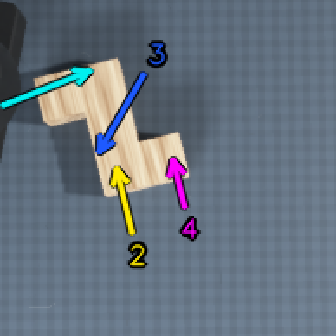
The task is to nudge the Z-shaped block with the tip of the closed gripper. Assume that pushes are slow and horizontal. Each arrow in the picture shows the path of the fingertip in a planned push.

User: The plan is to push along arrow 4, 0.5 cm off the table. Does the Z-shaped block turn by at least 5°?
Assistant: Yes
